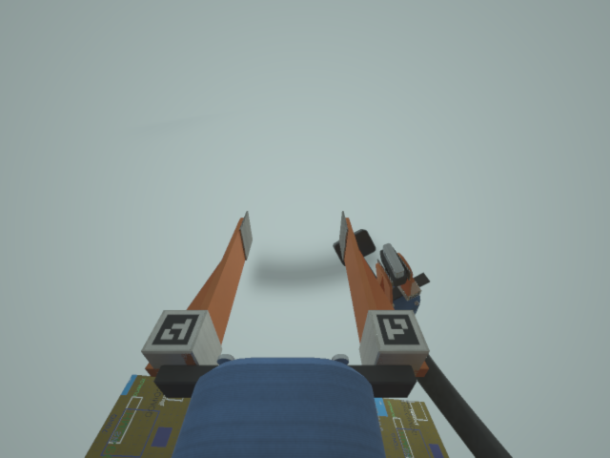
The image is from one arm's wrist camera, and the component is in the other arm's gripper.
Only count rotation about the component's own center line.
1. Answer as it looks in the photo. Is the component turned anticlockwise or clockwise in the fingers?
clockwise
